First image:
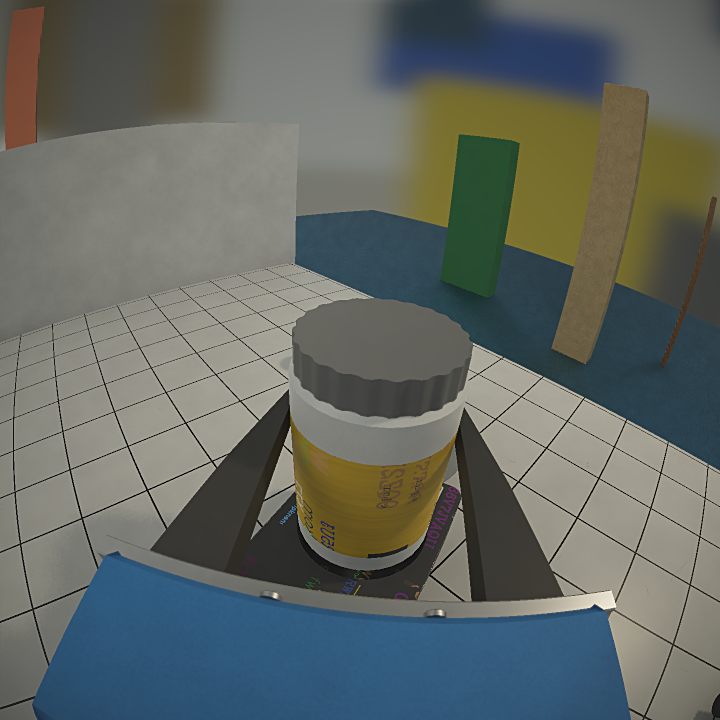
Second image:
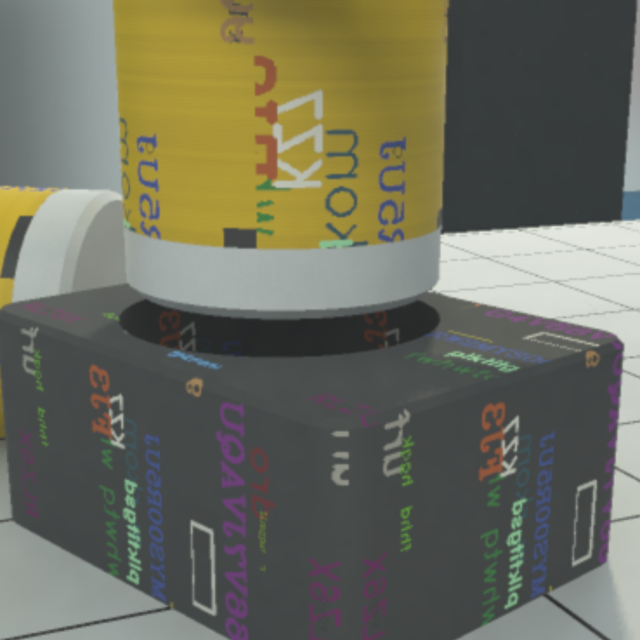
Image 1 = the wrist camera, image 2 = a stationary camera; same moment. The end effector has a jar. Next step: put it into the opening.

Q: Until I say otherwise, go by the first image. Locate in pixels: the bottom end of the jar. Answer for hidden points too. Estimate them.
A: [363, 516]
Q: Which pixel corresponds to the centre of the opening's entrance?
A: [362, 522]
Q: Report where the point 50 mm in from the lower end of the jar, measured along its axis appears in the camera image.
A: [372, 439]
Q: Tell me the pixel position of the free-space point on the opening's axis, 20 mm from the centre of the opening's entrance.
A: [365, 497]
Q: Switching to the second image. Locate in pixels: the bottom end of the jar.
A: [284, 284]
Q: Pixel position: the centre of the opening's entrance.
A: [281, 314]
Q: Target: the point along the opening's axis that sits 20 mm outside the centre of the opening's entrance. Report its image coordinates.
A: [279, 213]
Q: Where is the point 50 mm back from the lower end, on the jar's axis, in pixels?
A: [281, 15]
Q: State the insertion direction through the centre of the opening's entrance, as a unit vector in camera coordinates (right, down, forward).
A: [-0.01, 0.95, 0.31]
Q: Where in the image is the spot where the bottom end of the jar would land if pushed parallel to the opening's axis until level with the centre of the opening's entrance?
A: [284, 315]
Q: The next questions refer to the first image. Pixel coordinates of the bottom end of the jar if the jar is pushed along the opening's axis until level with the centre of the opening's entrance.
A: [362, 524]
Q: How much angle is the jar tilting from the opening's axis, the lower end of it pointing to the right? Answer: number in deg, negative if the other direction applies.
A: 0
